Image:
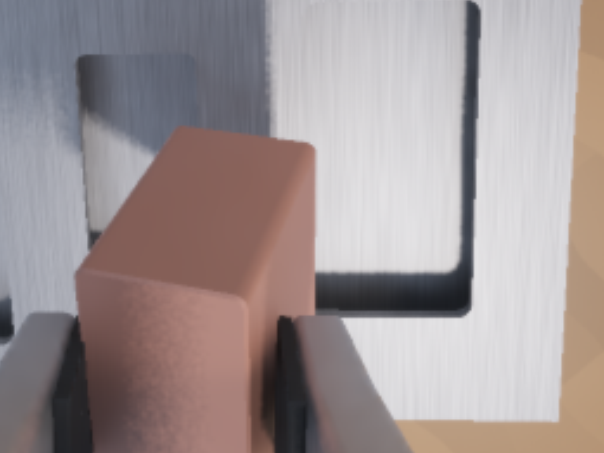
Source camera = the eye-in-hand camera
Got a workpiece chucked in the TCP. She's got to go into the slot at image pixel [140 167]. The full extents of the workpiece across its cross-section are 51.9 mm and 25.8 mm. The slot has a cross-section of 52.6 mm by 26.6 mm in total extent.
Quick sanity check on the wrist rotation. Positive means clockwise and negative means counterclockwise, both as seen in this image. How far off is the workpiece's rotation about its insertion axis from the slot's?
2.4°
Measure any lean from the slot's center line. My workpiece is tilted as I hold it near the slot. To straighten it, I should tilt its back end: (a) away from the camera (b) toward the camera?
b
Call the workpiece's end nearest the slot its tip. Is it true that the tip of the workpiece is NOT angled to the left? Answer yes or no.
yes
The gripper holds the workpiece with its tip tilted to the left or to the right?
The tip is tilted to the right.
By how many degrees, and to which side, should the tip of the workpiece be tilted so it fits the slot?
11.0° to the left
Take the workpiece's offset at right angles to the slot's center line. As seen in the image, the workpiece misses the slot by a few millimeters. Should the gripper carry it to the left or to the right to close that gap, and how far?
To the left, 24.7 mm
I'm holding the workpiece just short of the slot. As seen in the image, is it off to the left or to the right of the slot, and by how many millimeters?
To the right, 24.7 mm
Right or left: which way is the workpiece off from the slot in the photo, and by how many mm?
Right, 24.7 mm
